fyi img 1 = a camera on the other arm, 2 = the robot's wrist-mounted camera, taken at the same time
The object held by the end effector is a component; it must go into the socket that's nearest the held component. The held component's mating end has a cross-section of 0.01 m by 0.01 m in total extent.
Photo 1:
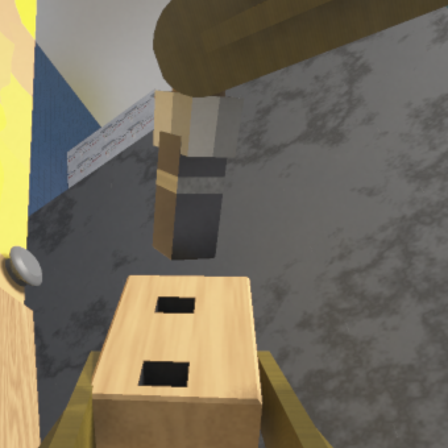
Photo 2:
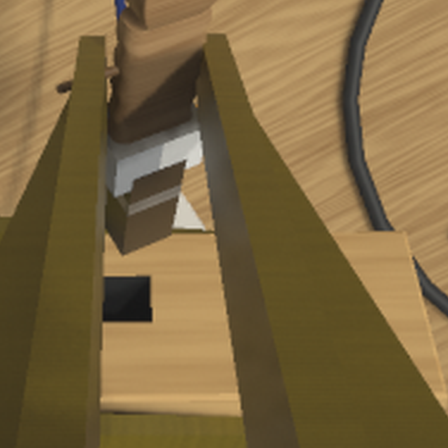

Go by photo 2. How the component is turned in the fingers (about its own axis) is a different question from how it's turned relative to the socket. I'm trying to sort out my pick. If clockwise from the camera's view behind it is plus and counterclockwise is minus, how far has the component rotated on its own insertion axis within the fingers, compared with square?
-28°
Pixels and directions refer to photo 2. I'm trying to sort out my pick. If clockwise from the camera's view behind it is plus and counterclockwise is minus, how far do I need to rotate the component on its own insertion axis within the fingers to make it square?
28°
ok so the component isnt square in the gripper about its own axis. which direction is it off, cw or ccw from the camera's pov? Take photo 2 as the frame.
ccw
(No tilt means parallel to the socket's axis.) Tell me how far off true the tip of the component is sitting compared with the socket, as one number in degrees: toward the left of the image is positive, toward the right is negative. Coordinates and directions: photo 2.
5°
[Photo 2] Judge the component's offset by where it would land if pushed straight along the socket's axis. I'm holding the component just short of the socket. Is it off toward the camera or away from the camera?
It's off toward the camera.
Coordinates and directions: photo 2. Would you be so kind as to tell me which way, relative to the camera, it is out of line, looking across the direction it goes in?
Toward the camera
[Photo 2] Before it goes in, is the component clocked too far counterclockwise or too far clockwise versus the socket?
counterclockwise
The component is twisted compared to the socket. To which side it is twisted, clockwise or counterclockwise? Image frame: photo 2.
Counterclockwise
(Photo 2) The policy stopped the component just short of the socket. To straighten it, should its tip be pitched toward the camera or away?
Its tip should be pitched toward the camera.
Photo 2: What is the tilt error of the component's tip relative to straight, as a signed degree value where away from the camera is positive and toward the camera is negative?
+5°
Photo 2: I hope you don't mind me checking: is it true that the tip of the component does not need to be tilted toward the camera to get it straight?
No
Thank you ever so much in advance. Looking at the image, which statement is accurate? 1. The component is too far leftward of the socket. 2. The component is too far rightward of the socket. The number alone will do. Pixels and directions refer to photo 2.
2
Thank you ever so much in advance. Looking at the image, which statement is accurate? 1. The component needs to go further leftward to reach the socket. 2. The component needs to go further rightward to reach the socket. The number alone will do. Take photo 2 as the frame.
1
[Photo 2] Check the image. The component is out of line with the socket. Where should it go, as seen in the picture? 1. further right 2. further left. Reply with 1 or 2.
2
